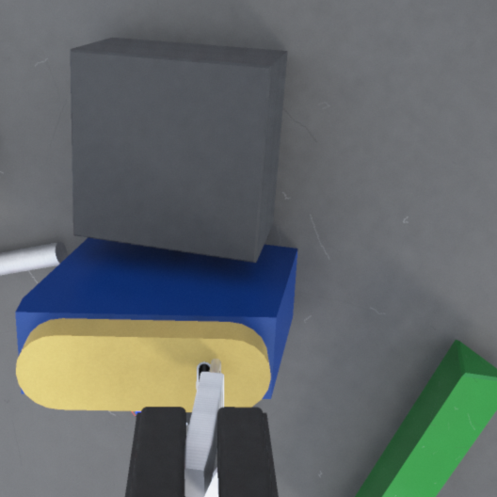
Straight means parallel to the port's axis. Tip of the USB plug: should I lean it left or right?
Left.
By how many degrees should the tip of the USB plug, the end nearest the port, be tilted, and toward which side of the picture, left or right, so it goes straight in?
8.3° to the left
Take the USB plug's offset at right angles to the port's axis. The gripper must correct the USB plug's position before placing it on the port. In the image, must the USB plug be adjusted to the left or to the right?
To the left
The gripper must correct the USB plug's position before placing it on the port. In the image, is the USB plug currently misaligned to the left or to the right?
To the right
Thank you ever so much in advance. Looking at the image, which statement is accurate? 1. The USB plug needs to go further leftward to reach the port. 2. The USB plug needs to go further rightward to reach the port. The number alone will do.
1
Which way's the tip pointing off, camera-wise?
Toward the camera.
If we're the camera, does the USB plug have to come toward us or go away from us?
away from us
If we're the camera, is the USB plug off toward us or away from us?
toward us
